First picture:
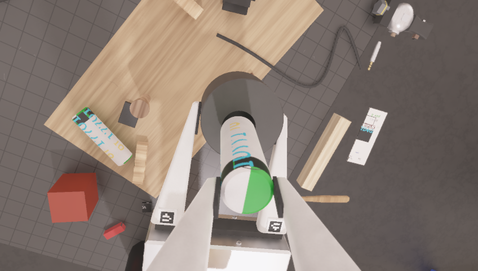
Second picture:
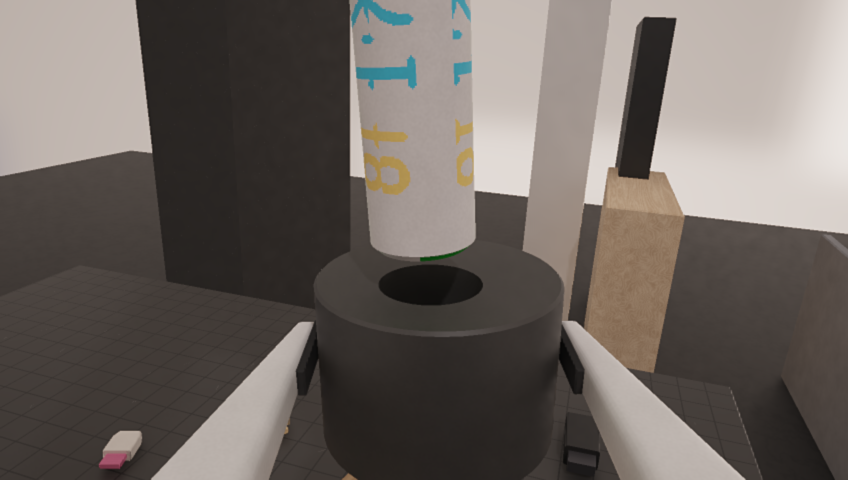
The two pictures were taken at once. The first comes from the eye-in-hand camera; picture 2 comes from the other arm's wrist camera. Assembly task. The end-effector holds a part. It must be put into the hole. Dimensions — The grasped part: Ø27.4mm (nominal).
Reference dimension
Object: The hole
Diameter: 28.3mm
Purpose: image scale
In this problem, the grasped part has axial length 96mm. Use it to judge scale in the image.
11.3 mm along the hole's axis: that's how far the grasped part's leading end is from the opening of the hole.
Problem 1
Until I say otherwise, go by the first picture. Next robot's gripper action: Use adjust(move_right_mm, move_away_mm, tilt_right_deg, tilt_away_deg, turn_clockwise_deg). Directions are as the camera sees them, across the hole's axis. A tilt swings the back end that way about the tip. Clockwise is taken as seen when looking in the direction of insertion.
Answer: adjust(2.0, 0.3, 3, 0, 0)
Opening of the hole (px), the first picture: (238, 127)
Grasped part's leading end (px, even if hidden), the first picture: (237, 132)
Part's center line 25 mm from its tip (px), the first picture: (239, 143)
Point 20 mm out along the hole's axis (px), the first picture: (241, 135)
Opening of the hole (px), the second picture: (430, 283)
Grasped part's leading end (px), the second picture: (423, 244)
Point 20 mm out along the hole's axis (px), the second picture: (430, 212)
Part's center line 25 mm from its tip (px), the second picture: (418, 150)
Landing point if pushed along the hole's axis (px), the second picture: (423, 284)
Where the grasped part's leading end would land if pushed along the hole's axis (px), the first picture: (236, 128)
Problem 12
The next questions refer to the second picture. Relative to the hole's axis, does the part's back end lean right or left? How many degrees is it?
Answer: Left, 2.8°
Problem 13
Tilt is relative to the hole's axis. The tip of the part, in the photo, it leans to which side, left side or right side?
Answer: right
